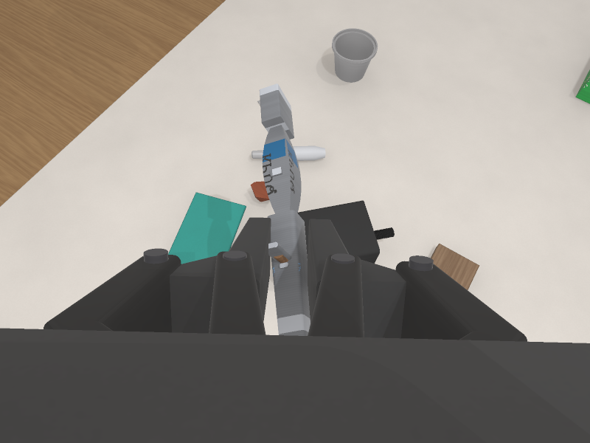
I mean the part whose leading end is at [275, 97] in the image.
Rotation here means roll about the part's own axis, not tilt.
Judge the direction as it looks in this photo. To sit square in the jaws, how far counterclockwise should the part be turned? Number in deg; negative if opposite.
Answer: -21.9

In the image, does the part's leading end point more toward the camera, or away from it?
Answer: Away

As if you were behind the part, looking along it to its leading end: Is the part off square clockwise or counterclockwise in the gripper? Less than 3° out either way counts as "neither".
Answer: Counterclockwise

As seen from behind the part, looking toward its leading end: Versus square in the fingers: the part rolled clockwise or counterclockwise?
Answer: Counterclockwise

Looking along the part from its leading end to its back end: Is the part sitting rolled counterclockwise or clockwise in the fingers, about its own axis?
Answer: Clockwise
